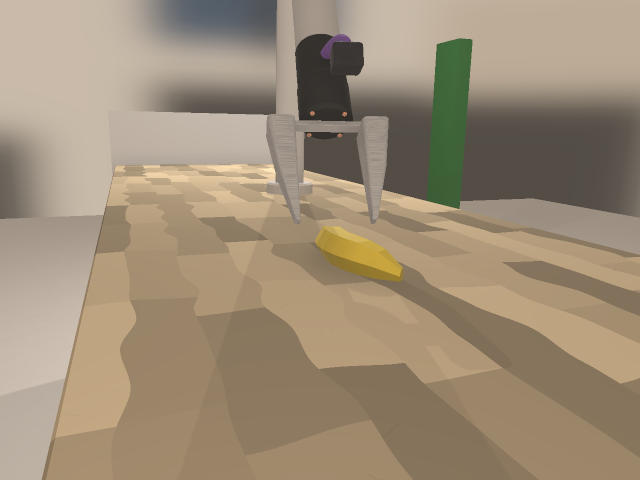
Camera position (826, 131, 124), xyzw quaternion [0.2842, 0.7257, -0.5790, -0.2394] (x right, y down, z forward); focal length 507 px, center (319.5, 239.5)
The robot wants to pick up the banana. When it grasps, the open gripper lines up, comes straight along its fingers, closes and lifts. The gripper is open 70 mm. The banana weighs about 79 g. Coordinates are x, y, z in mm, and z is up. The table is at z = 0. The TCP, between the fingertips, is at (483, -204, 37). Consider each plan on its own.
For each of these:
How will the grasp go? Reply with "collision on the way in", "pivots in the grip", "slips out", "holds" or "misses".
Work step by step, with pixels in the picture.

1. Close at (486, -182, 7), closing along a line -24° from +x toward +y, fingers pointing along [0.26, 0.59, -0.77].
Open fingertips: (314, 259) and (383, 254)
Their height above the table: 7 mm
Way in: clear.
The fingers overlap it by 34 mm from their tips.
Width at the pads: 34 mm
Once gripped, the pads press on it about 5° from head-on.
Weight: about 79 g
Center of mass: (345, 248)
The pads can hold that.
Answer: holds

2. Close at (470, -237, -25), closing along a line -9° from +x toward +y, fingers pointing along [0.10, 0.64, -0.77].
Open fingertips: (293, 278) and (347, 268)
Their height above the table: -25 mm
Way in: a finger hits the table at (335, 242).
Answer: collision on the way in

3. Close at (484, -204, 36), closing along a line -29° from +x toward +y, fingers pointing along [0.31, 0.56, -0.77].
Open fingertips: (300, 223) and (370, 221)
Their height above the table: 36 mm
Way in: clear.
Between the pads: nothing. They close 4 mm short of it.
Answer: misses

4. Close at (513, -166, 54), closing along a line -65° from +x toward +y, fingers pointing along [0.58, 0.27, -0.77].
Open fingertips: (306, 209) and (383, 216)
Their height above the table: 54 mm
Way in: clear.
Between the pads: nothing. They close 32 mm to the side of it.
Answer: misses
